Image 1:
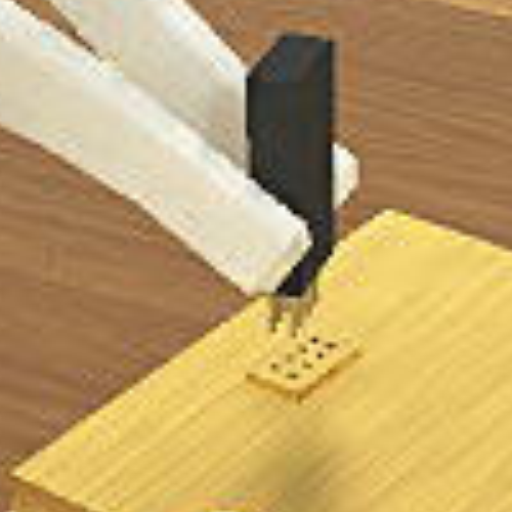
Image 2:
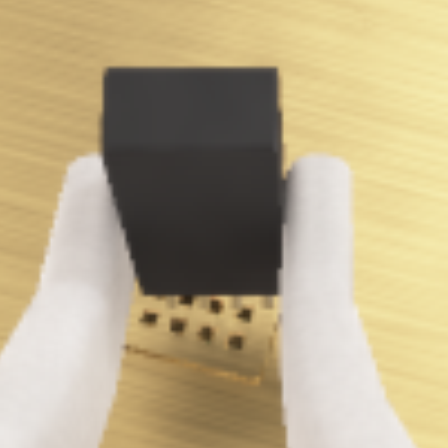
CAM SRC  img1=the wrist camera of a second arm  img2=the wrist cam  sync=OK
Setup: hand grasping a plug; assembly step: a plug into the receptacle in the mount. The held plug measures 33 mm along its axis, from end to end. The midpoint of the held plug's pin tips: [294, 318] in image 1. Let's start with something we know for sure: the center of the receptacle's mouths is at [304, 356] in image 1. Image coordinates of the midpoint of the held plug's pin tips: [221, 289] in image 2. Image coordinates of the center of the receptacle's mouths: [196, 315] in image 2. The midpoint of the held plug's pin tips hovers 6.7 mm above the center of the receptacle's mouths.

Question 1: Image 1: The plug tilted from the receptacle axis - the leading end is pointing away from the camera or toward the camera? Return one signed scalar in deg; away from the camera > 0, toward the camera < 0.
0
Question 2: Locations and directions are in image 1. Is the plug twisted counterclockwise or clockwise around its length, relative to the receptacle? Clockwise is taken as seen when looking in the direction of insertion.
counterclockwise
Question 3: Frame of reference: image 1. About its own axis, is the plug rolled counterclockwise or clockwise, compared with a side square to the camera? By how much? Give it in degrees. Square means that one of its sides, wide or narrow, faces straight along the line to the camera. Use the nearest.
Hard to tell from this view: somewhere between 38 degrees clockwise and 6 degrees clockwise. A closer look or another angle would help.
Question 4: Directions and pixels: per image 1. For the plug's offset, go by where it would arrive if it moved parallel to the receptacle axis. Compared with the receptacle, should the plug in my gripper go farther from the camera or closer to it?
It should go farther from the camera.
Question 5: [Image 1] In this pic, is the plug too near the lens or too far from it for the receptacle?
Too near
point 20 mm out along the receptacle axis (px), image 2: [175, 223]
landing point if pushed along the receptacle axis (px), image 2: [226, 317]
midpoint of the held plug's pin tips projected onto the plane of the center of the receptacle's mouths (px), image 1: [295, 366]
